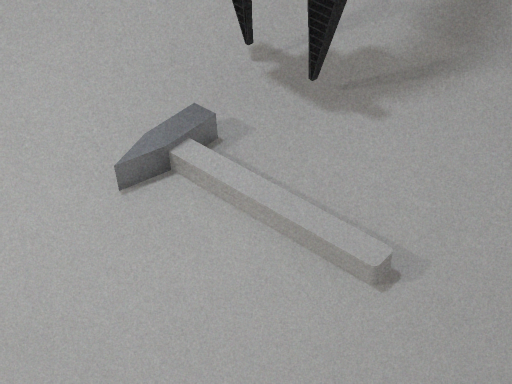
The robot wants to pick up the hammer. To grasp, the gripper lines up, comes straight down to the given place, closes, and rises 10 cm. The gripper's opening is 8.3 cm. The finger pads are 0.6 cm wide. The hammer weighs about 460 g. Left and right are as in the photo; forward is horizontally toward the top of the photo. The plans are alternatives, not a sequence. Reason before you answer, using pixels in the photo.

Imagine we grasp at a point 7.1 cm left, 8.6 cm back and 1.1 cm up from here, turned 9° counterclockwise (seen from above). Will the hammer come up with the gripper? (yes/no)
Open fingertips: (163, 89) and (235, 122)
Their height above the table: 2.9 cm
Way in: clear.
Between the pads: nothing. They close 0.3 cm short of it.
Answer: no

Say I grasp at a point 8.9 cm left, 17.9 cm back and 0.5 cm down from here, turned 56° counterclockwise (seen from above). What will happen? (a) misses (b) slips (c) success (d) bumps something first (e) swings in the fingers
Open fingertips: (115, 198) and (223, 186)
Their height above the table: 1.3 cm
Way in: a finger hits the hammer at (223, 182).
Answer: d
